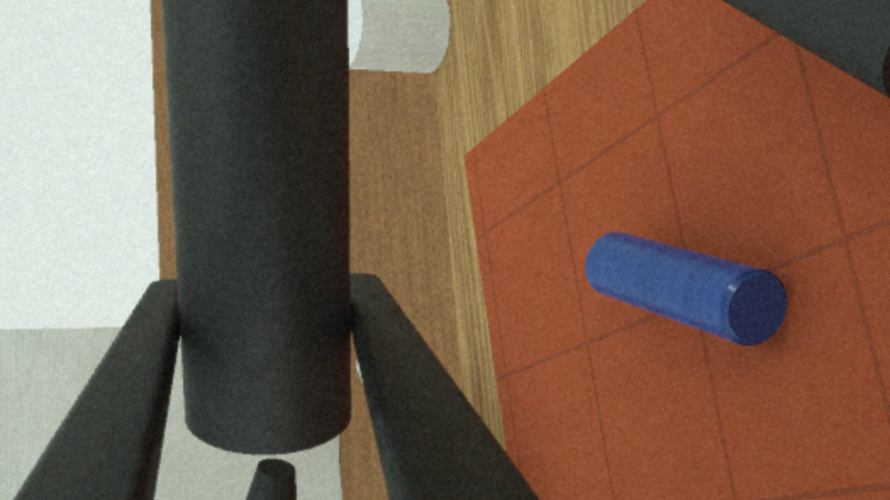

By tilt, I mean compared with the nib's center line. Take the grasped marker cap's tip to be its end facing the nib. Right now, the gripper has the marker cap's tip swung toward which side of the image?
Right

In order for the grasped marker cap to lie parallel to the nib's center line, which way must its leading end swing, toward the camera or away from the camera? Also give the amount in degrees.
toward, 1°
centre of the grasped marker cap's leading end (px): (268, 416)
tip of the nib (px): (276, 468)
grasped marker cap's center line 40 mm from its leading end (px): (257, 65)
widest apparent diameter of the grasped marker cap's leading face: 166 px
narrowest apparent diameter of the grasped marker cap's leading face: 74 px
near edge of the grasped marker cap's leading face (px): (261, 456)
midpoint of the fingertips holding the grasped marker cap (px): (264, 288)
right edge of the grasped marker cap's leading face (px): (351, 417)
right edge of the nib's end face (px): (295, 471)
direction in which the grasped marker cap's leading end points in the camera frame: [0.03, 0.96, 0.29]
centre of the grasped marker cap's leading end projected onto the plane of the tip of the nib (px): (260, 467)
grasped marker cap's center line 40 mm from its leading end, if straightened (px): (319, 68)
